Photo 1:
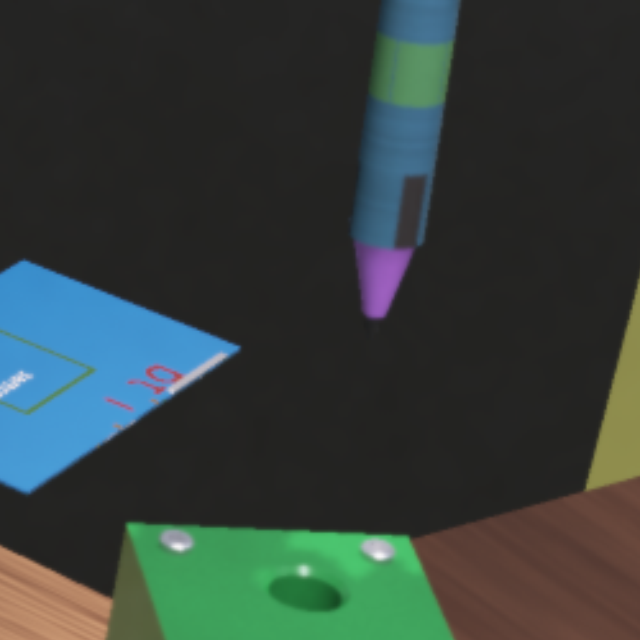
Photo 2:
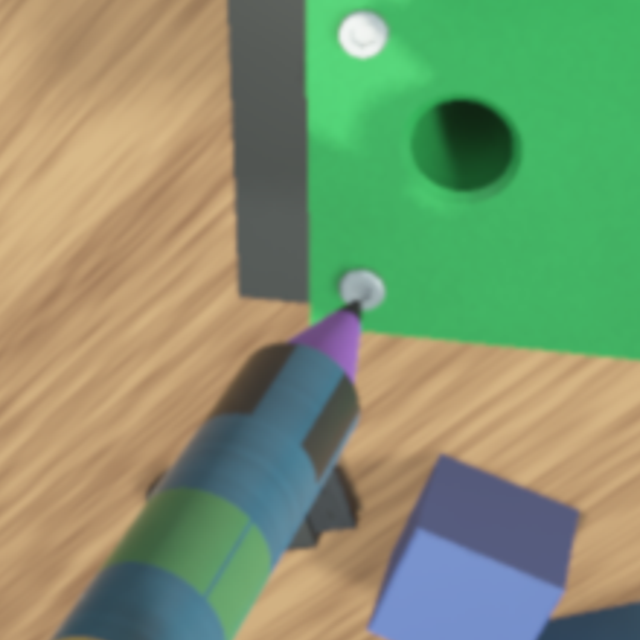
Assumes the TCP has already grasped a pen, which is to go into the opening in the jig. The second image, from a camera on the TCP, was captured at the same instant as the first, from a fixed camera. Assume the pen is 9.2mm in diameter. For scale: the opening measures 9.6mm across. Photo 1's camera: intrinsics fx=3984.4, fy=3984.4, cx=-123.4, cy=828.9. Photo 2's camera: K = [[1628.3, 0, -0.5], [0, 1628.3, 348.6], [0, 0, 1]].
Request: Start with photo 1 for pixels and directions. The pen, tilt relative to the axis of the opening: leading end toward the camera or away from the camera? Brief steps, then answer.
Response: If it were straight, the pen would be seen about 64° from end-on
It's seen about 69° from end-on
Its tail end leans 69 - 64 = 5° away from the camera, so its leading end points toward the camera
Final answer: toward

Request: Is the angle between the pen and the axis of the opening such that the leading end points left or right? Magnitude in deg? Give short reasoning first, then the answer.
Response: Leading end at (370, 339)
30 mm back along its center line: (405, 106)
If it were straight, that would be at (418, 116)
The difference has a component of 15.6 px left
At about 8.37 px/mm, that's 15.6 / 8.37 = 1.9 mm
Its tail end leans asin(1.9 / 30) = 4° that way, so its leading end points right
Final answer: 4° right

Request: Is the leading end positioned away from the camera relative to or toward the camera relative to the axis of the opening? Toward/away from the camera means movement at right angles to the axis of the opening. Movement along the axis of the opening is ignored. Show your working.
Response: Photo 1: leading end at (370, 339), opening at (306, 588)
Photo 2: leading end at (356, 304), opening at (460, 149)
Let g be the gap along the axis, d the offset away from photo 1's camera, and s the offset to the right in photo 1
s ≈ 1.3 mm
In photo 1 it looks 31.8 mm out along the axis: 0.87 g + 0.49 d = 31.8
In photo 2 it looks -3.0 mm across the axis (right is positive): -1.0 d + 0.01 s = -3.0
Solving: g = 34.9 mm, d = 3.0 mm
Final answer: away

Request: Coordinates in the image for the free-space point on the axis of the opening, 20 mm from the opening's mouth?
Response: (335, 452)

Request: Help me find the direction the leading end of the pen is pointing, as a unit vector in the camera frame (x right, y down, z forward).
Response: [-0.08, 0.88, 0.48]

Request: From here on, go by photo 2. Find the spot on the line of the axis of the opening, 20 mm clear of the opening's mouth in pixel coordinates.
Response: (422, 245)

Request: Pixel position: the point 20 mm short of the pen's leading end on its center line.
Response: (266, 447)

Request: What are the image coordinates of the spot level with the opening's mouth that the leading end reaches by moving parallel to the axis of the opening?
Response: (434, 127)

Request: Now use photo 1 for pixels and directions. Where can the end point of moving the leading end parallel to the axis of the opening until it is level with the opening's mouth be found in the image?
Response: (318, 579)

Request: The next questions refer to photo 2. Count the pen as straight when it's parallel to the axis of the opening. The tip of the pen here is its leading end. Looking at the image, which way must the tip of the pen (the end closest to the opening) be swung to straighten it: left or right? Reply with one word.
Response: left

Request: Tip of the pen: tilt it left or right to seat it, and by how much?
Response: Left by 5°

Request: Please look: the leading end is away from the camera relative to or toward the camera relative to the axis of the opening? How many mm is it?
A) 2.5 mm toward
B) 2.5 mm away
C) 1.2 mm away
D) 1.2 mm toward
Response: D
